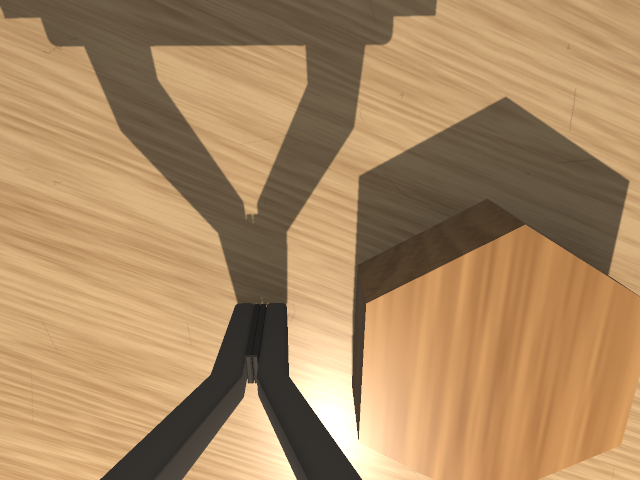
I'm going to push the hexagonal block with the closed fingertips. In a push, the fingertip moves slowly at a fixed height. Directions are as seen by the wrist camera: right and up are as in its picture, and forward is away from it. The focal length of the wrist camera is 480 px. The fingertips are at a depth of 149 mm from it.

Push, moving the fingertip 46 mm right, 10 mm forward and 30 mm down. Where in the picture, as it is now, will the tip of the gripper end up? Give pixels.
[405, 401]

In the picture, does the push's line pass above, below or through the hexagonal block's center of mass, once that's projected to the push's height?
Below it

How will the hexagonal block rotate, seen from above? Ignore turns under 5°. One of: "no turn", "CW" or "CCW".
CCW

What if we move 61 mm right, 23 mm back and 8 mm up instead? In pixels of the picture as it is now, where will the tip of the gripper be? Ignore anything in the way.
[484, 299]
